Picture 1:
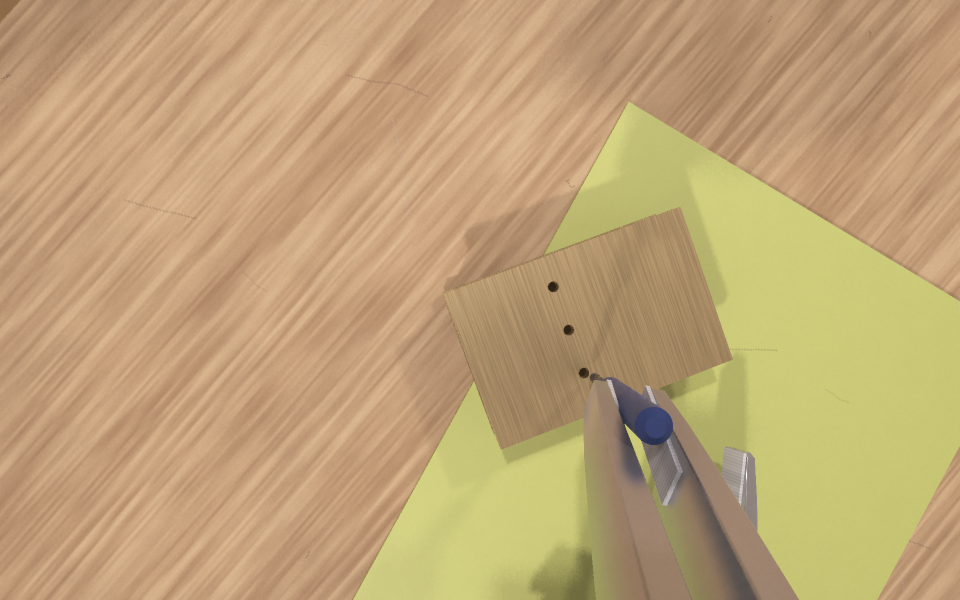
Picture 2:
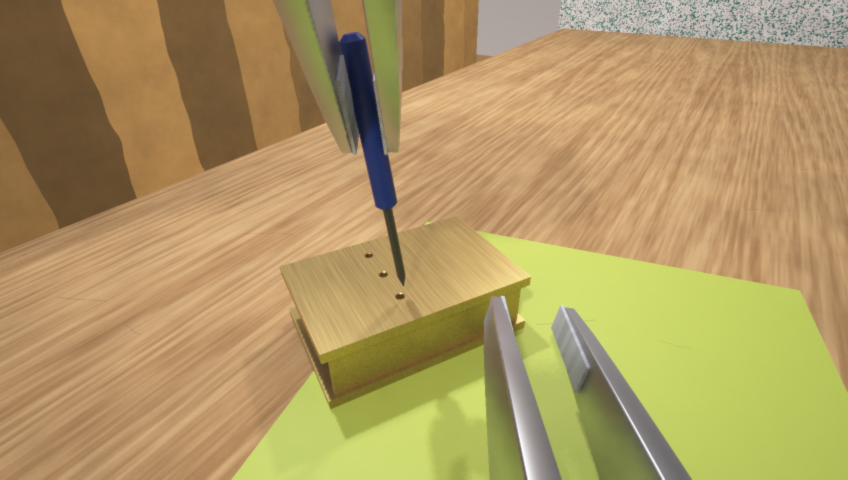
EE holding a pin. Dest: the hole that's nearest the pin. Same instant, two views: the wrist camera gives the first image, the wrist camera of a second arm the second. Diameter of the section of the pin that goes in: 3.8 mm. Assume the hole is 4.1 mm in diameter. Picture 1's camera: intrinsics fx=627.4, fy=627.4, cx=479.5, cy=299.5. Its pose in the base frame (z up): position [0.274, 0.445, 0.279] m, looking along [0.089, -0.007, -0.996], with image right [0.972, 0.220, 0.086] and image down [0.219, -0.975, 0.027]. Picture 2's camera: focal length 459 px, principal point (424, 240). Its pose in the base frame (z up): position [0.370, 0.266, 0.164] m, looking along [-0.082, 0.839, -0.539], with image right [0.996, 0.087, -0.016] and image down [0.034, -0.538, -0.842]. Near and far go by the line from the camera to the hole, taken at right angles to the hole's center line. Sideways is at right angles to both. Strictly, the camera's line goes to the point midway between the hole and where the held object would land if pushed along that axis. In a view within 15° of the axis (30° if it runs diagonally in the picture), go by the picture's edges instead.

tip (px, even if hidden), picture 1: (592, 376)
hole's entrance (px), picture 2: (400, 296)
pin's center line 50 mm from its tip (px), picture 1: (614, 394)
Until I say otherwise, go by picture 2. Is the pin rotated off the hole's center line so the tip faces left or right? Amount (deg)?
right, 7 degrees
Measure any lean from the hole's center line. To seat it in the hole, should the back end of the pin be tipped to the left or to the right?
right
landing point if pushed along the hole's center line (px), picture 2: (404, 296)
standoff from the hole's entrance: 6 mm
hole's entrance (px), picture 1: (584, 373)
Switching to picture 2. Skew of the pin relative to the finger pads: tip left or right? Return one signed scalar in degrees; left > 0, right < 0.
-7
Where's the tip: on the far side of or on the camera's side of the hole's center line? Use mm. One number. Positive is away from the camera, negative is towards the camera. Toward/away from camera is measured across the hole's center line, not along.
0
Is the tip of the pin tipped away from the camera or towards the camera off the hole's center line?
towards
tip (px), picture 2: (403, 286)
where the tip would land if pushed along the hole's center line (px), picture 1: (588, 374)
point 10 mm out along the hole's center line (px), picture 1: (590, 376)
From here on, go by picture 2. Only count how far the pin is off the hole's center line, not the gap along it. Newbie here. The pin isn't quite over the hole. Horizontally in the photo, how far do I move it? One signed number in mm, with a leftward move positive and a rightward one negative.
+2 mm
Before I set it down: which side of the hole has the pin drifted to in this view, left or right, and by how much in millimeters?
Right, 2 millimeters
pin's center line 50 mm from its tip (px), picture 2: (381, 182)
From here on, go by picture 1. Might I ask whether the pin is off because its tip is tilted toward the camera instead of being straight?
No
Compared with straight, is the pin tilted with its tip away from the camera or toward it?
It's tilted with its tip away from the camera.
